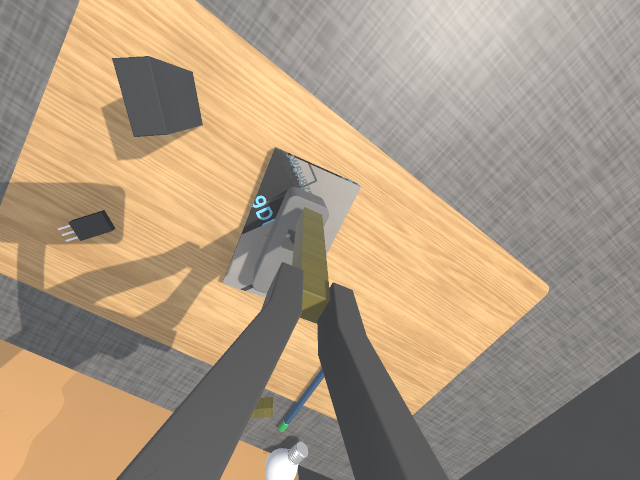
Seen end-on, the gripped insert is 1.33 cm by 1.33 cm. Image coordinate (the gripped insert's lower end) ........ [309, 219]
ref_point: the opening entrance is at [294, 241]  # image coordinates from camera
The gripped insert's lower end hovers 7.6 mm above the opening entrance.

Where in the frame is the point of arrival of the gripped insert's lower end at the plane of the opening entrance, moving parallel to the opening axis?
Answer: [308, 215]
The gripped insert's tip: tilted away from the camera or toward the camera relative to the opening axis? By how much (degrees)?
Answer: 2° toward
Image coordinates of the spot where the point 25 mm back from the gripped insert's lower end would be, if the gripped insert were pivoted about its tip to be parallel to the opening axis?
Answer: [312, 232]
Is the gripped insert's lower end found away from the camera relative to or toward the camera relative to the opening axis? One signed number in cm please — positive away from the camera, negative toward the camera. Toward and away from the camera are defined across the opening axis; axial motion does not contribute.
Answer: -1.8
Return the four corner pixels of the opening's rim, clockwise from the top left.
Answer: [288, 229], [308, 236], [300, 254], [280, 247]
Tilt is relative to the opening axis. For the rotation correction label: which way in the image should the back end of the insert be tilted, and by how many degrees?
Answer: Right, 5°
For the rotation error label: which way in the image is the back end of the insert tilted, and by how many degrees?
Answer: Left, 5°
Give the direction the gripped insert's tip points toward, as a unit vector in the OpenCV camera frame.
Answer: [0.00, -0.44, 0.90]
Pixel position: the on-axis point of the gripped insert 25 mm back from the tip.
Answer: [309, 234]
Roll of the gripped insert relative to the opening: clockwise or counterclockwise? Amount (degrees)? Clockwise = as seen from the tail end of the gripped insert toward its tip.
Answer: 1° clockwise
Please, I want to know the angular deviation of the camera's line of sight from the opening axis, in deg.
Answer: 24
